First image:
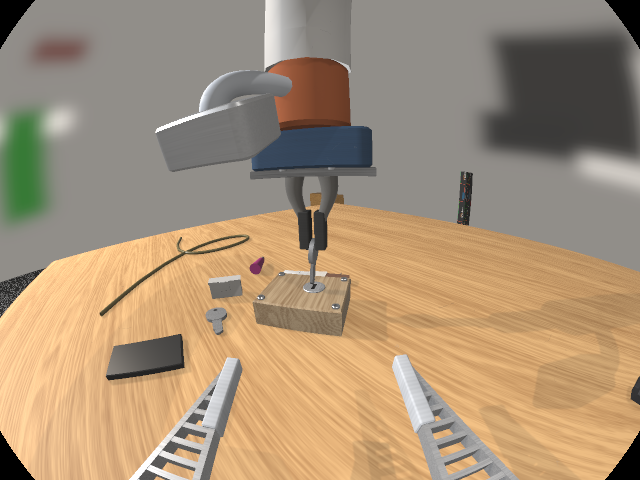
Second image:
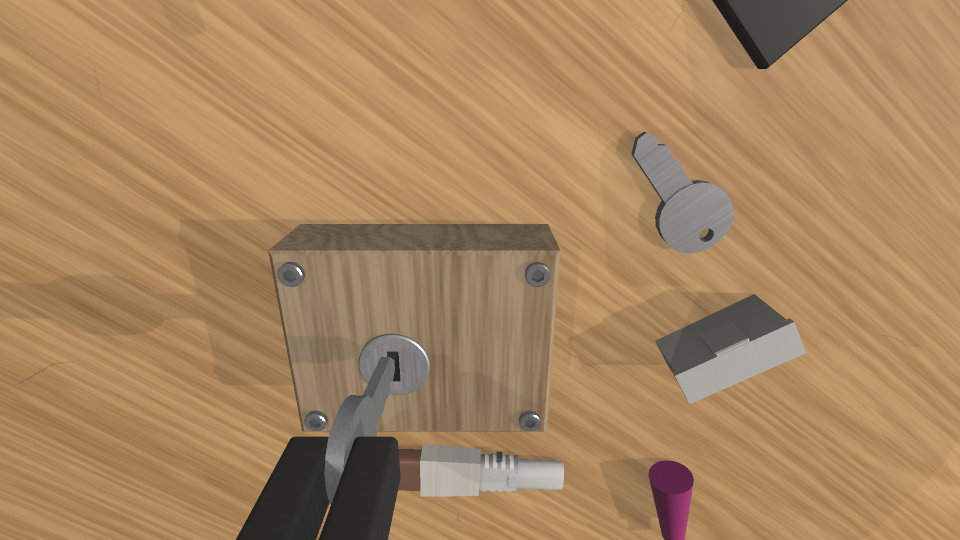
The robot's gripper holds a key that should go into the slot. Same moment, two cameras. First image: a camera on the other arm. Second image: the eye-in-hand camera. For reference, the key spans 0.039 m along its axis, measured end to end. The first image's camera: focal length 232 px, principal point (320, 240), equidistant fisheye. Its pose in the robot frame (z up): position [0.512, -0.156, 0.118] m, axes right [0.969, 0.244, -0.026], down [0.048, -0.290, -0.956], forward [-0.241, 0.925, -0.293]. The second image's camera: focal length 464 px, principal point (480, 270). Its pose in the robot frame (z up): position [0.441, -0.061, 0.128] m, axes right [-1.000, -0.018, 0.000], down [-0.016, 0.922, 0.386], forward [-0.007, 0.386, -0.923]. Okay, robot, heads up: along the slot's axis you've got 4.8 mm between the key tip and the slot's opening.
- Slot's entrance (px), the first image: (314, 286)
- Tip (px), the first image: (312, 283)
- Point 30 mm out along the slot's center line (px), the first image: (312, 253)
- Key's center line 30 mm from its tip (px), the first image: (313, 249)
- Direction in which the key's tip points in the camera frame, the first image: [-0.05, 0.95, 0.30]
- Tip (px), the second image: (390, 364)
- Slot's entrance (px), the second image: (393, 366)
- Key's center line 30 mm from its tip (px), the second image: (351, 454)
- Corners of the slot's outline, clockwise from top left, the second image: (386, 351), (398, 351), (400, 381), (389, 381)
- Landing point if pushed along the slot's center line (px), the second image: (393, 354)
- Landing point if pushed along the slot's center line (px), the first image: (312, 288)

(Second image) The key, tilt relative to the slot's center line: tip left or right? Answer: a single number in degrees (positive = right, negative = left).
4

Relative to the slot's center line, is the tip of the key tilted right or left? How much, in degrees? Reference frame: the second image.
Right, 4°

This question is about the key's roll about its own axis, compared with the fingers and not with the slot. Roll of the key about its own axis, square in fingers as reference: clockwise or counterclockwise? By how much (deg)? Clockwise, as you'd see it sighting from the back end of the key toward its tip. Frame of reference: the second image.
0°

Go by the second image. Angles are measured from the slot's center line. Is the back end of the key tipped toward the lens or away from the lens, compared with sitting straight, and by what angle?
Away from the lens, 2°

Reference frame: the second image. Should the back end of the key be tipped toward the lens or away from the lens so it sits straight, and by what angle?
Toward the lens, 2°

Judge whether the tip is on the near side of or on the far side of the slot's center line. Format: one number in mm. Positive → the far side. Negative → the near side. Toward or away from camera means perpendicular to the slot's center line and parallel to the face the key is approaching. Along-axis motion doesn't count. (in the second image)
-3.8

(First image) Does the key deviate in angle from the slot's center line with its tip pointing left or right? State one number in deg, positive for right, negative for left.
-4

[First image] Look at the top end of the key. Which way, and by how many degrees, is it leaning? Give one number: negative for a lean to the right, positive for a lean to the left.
-4°

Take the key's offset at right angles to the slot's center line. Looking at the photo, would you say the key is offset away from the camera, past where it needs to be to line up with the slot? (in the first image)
No

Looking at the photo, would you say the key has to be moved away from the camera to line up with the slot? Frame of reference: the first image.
Yes

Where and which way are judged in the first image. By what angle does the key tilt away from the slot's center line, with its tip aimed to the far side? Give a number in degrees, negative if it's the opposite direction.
1

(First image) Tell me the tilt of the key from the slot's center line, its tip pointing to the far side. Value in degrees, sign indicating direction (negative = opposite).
1
